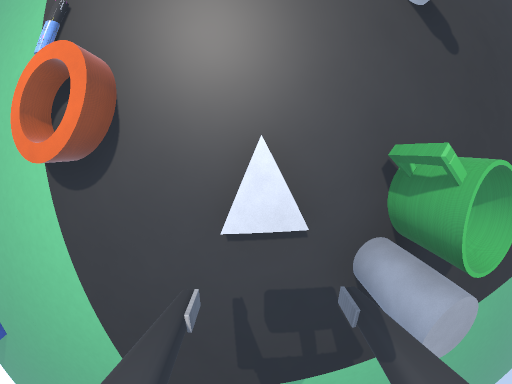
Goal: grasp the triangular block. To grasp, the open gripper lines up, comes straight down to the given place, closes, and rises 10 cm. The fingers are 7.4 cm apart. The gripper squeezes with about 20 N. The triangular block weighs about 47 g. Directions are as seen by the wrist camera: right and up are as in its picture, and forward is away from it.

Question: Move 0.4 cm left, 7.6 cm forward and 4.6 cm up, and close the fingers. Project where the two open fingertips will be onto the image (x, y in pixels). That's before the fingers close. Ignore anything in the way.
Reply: (214, 203) and (305, 203)

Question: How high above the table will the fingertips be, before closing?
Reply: 1.0 cm

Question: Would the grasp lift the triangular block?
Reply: Yes

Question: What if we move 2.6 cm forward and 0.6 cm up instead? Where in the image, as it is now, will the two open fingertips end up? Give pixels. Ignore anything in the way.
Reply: (208, 271) and (326, 269)

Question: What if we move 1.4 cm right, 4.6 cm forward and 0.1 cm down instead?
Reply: (234, 272) and (336, 269)
